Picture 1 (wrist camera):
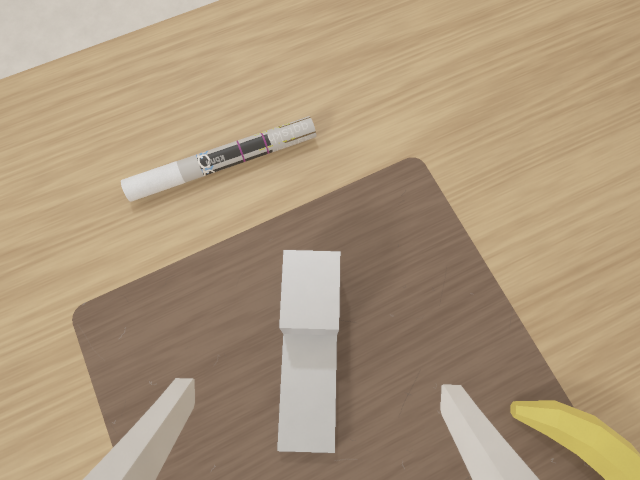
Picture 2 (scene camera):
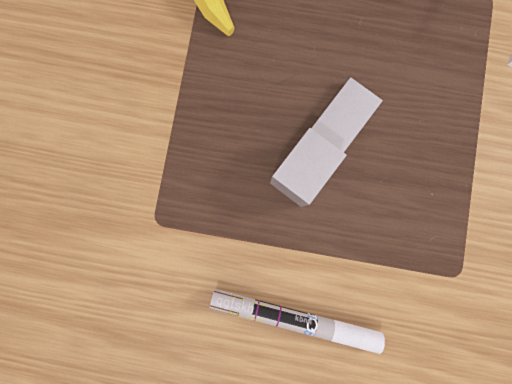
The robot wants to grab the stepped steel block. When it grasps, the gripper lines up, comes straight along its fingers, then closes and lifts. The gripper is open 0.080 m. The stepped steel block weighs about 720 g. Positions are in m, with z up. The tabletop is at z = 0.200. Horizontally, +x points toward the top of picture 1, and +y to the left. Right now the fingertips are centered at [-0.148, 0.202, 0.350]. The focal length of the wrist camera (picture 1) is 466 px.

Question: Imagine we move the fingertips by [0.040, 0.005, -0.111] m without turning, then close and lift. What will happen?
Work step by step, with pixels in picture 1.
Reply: Open fingertips: [240, 316] and [378, 319]
Their height above the table: 0.039 m
Way in: clear.
The fingers overlap it by 0.007 m from their tips.
Width at the pads: 0.033 m
Once gripped, the pads press on it head-on.
Weight: about 720 g
Center of mass: [310, 321]
The pads can hold that.
Answer: It's held firmly, and lifts cleanly.

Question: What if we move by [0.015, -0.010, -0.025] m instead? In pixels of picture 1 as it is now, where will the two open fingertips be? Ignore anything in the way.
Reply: [238, 349] and [446, 354]

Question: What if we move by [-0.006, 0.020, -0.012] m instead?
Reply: [144, 408] and [375, 414]

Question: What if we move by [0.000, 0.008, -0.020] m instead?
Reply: [187, 390] and [406, 395]

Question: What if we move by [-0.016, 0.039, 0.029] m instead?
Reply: [6, 457] and [320, 465]

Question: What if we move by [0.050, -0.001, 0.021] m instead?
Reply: [195, 224] and [449, 230]

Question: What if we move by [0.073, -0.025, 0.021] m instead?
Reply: [273, 157] and [516, 163]

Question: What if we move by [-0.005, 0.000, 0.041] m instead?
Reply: [149, 412] and [486, 420]
